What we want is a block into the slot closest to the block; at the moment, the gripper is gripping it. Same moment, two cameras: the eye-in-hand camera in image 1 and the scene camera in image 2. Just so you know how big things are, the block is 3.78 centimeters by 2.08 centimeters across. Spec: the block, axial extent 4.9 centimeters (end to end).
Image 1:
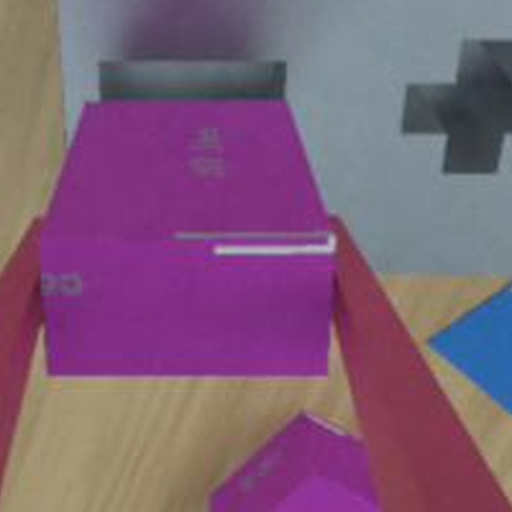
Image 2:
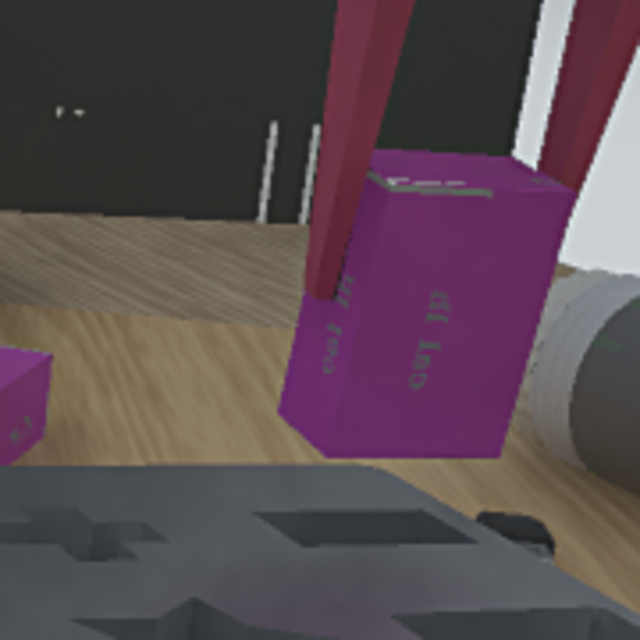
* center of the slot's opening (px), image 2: [364, 527]
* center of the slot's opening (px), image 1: [192, 108]
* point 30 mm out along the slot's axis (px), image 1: [193, 192]
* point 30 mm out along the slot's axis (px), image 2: [392, 369]
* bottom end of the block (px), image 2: [388, 436]
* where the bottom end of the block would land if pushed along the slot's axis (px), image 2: [371, 528]
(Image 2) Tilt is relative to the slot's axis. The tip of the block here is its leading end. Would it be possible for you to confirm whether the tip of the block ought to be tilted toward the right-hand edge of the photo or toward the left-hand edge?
It ought to be tilted toward the right-hand edge.
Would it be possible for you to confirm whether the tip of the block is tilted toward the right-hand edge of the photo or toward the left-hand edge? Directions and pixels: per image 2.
It is tilted toward the left-hand edge.
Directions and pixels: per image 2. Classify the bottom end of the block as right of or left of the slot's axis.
right
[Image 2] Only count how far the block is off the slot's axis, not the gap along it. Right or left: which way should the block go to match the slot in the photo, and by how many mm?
Left, 1.4 mm
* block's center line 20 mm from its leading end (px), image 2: [415, 331]
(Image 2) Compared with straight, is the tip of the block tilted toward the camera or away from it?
The tip is tilted 7° away from the camera.
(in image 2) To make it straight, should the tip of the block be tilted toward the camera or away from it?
The tip should be tilted 7° toward the camera.
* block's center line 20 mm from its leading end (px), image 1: [186, 202]
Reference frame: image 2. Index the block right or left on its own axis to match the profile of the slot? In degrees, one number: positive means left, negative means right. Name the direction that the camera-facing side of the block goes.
1
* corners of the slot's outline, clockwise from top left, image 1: [97, 61], [287, 61], [281, 153], [101, 152]
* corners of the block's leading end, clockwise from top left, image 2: [276, 414], [445, 414], [499, 458], [326, 459]
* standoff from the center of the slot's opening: 17.8 mm
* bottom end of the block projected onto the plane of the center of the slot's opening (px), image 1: [186, 105]
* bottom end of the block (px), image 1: [186, 151]
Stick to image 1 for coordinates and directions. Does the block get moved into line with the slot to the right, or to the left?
right
